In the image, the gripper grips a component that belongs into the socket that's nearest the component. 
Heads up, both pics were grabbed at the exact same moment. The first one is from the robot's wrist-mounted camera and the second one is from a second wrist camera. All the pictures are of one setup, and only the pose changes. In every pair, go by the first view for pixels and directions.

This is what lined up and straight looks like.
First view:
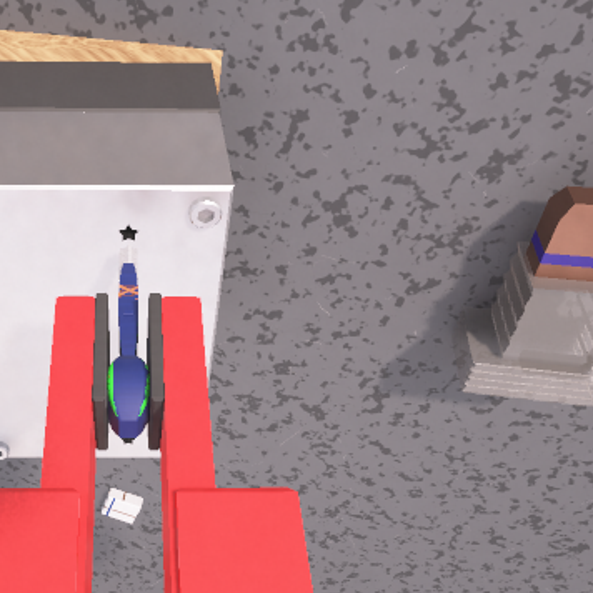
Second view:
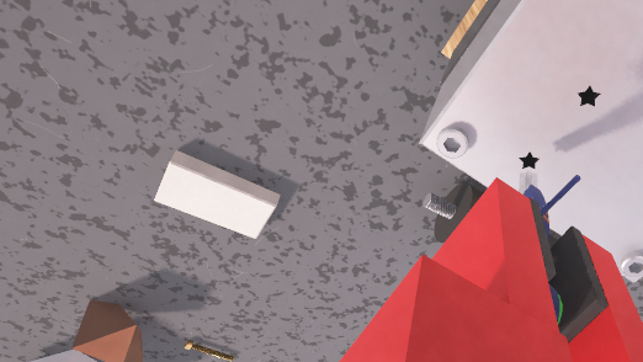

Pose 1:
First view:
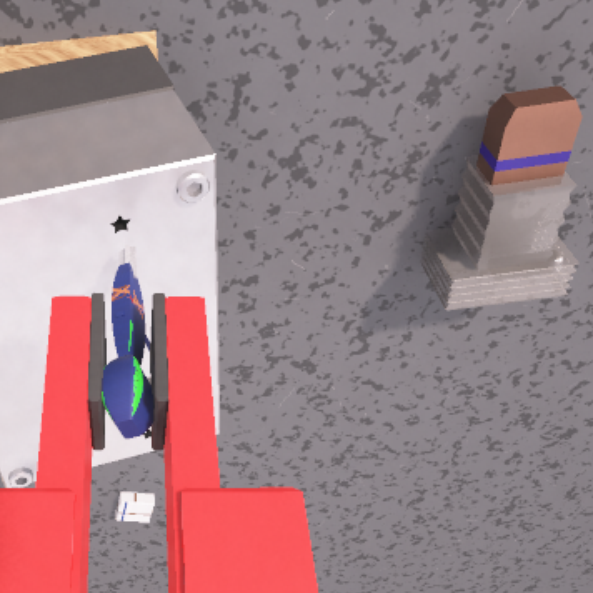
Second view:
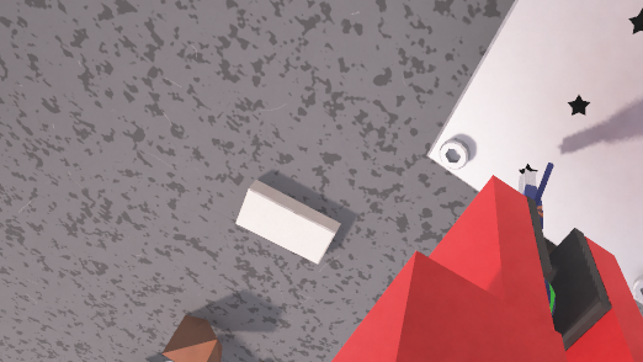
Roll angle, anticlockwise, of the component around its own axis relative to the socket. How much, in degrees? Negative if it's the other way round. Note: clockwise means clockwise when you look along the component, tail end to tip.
16
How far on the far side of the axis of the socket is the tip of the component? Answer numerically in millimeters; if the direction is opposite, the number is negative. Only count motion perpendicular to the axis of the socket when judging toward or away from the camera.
3
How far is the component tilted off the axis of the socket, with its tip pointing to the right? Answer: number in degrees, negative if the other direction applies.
13
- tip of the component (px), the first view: [128, 250]
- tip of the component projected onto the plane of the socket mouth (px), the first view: [122, 234]

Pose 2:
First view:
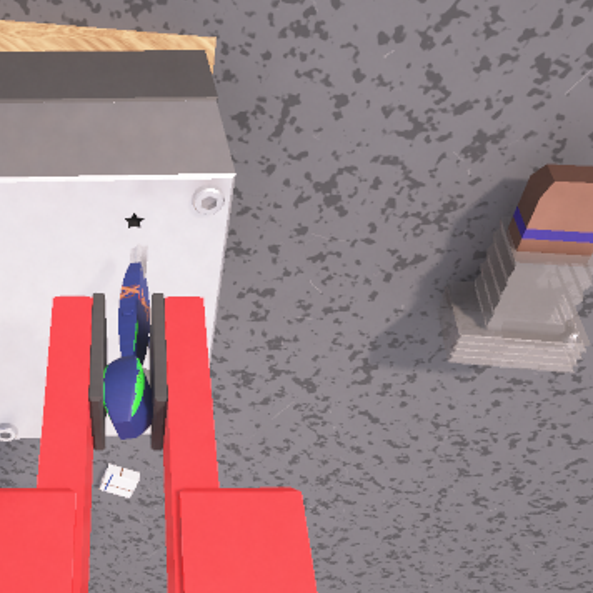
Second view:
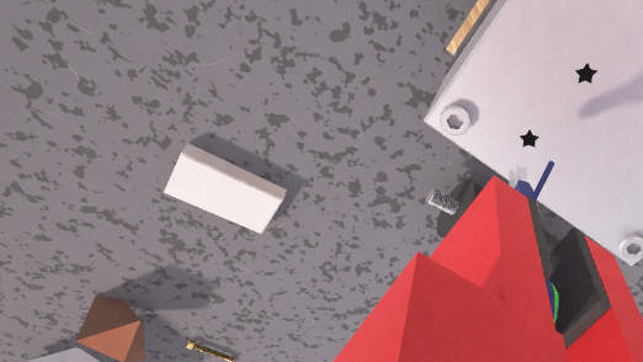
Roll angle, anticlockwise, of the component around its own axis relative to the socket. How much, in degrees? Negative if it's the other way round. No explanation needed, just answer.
17
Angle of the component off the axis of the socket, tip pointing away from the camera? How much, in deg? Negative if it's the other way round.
1
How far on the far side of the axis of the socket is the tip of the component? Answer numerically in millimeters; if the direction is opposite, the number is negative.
-2
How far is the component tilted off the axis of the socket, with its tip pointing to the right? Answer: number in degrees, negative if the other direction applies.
6
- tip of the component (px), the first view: [140, 249]
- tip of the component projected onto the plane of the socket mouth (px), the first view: [137, 213]
